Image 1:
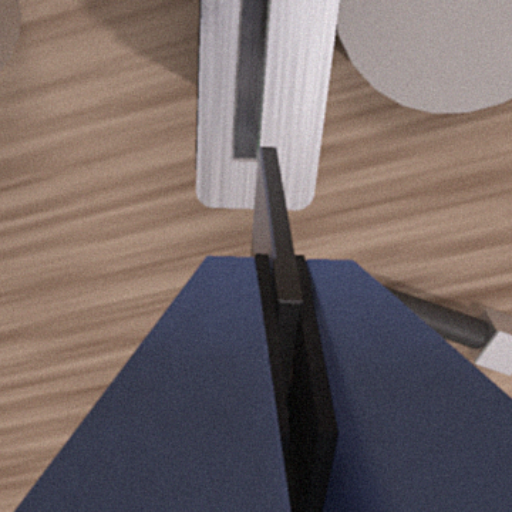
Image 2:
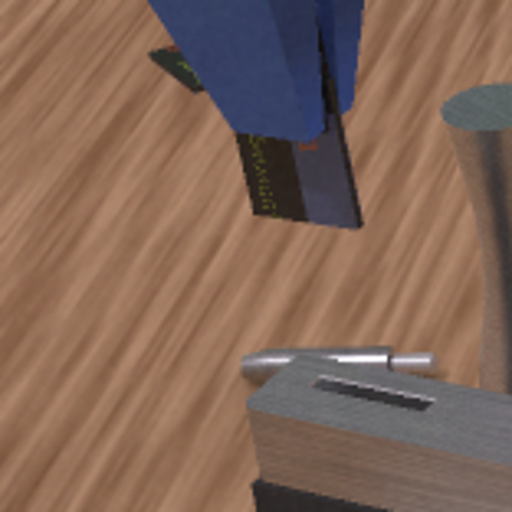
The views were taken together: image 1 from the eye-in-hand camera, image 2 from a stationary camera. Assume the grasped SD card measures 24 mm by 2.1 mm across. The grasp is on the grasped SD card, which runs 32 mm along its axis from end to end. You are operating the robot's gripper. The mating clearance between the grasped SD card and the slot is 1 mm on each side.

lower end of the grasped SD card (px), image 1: [259, 234]
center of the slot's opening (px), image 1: [250, 85]
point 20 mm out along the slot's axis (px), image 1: [255, 127]
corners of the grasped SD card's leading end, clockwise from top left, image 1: [258, 145], [276, 146], [260, 309], [245, 308]
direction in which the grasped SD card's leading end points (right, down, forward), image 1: [0.01, -0.62, 0.78]
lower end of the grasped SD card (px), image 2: [308, 220]
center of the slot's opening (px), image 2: [371, 393]
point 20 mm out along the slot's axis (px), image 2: [356, 307]
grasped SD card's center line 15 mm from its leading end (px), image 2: [293, 152]
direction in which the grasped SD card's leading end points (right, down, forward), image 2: [0.08, 0.86, 0.50]
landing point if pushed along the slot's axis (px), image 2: [338, 386]
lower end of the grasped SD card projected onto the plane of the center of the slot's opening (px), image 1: [248, 129]
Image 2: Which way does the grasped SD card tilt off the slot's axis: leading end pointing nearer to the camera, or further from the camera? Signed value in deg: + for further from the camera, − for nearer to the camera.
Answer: -1
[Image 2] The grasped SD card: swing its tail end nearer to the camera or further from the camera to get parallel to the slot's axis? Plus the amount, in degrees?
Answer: nearer, 1°
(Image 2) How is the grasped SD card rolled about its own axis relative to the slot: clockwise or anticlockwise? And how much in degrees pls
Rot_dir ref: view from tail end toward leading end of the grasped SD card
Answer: 0°
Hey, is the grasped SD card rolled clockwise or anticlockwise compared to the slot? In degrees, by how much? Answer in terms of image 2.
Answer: 0°
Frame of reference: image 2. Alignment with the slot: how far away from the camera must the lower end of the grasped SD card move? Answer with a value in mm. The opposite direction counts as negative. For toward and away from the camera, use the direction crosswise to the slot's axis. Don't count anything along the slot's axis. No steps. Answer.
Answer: -4.5
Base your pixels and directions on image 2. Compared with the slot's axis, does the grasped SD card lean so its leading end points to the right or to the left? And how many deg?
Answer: right, 2°
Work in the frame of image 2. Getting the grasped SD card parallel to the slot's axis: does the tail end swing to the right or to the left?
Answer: right
